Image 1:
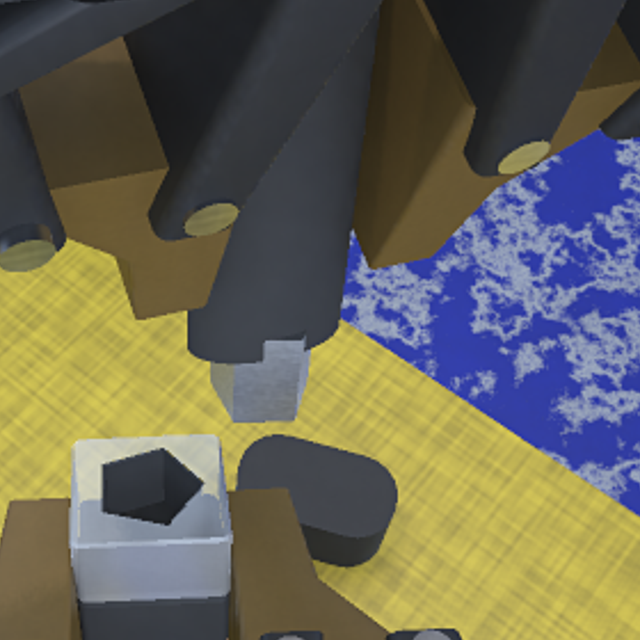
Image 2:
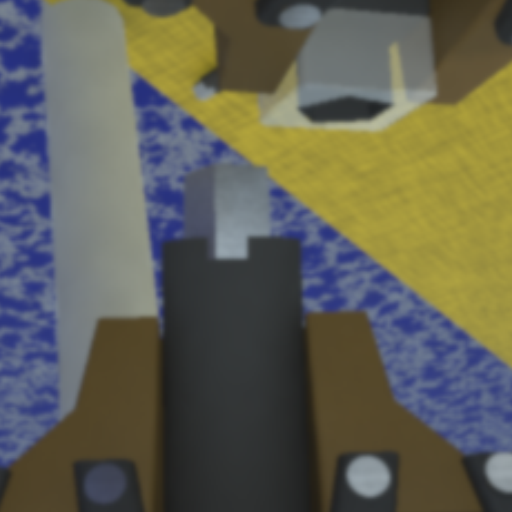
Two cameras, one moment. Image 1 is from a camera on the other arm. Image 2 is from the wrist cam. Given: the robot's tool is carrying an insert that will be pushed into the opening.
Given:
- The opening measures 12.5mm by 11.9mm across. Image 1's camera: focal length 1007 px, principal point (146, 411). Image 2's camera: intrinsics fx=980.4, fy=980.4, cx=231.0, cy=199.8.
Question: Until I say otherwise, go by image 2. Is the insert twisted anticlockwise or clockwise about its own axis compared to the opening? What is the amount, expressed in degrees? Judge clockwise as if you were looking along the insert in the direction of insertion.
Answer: 16° anticlockwise
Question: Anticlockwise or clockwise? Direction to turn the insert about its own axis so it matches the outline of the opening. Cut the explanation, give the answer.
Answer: Clockwise
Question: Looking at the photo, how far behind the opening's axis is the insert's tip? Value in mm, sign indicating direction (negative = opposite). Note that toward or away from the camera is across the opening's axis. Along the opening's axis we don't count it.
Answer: 2.2
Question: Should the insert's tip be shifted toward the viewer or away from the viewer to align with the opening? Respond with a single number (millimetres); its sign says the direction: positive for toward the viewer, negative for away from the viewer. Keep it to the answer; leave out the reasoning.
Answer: 2.2
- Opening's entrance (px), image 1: (148, 485)
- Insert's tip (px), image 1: (259, 395)
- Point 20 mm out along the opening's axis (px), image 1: (142, 356)
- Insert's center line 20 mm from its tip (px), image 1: (269, 256)
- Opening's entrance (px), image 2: (344, 110)
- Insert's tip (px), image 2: (229, 172)
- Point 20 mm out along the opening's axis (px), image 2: (352, 259)
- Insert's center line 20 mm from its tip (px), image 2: (233, 321)
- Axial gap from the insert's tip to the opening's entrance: 7.3 mm
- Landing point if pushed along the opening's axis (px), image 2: (228, 120)
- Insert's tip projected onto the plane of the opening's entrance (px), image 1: (257, 439)
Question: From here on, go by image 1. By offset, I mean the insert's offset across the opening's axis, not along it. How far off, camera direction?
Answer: 8.4 mm too far from the camera.
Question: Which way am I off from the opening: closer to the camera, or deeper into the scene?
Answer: Deeper into the scene.
